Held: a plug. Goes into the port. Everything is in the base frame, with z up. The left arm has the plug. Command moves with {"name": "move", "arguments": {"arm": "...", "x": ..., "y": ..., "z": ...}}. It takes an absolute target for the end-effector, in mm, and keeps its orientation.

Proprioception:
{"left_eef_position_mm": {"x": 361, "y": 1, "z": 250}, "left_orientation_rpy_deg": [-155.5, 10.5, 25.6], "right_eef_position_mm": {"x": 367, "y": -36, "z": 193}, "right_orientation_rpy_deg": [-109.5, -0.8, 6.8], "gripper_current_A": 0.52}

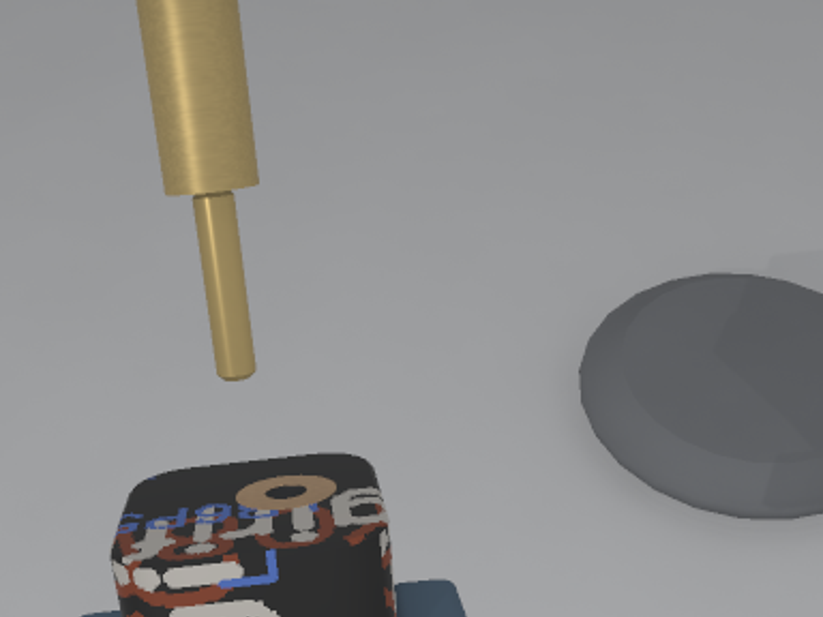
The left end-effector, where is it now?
{"x": 361, "y": 1, "z": 250}

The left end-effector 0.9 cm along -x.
{"name": "move", "arguments": {"arm": "left", "x": 352, "y": 1, "z": 250}}
